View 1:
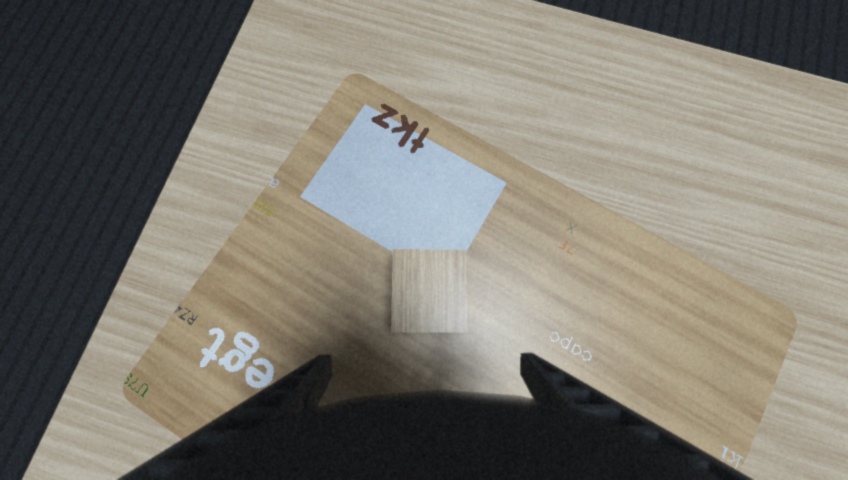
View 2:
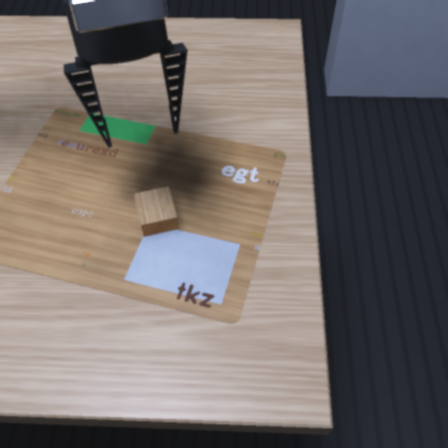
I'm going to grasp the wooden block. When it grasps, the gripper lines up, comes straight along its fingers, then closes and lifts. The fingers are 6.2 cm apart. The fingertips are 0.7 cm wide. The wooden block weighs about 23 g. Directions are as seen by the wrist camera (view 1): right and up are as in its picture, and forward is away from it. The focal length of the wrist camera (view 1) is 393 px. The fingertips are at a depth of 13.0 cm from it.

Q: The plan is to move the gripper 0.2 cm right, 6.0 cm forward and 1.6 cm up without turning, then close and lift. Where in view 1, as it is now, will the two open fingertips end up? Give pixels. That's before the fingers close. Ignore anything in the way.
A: [365, 291] and [493, 290]

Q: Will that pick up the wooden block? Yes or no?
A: No

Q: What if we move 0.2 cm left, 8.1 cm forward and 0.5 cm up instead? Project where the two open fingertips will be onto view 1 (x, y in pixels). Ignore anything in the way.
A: [364, 307] and [479, 306]

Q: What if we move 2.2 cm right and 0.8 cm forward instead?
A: [401, 357] and [578, 356]

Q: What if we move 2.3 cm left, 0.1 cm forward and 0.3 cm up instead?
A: [265, 354] and [451, 352]

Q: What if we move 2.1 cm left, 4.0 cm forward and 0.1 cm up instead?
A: [305, 334] and [449, 332]
